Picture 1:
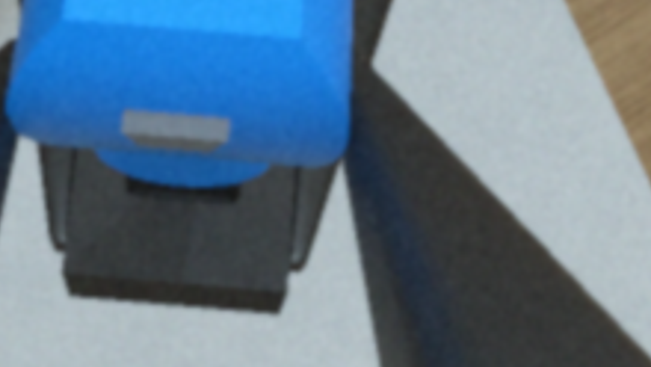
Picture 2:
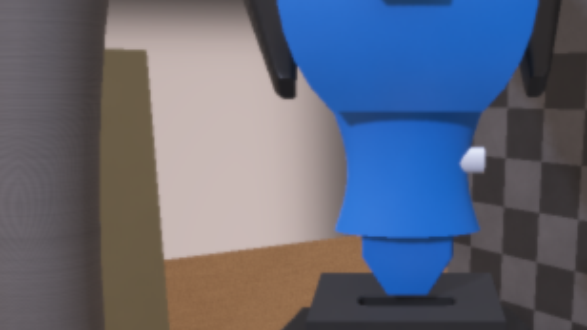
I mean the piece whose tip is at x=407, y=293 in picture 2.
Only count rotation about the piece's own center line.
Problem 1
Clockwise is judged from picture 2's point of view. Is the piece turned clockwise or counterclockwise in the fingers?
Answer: Clockwise

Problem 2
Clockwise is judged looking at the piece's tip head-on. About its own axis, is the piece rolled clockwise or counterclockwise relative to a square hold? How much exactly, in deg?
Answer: Counterclockwise, 4.2°

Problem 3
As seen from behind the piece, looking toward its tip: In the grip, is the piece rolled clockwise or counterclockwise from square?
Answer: Clockwise
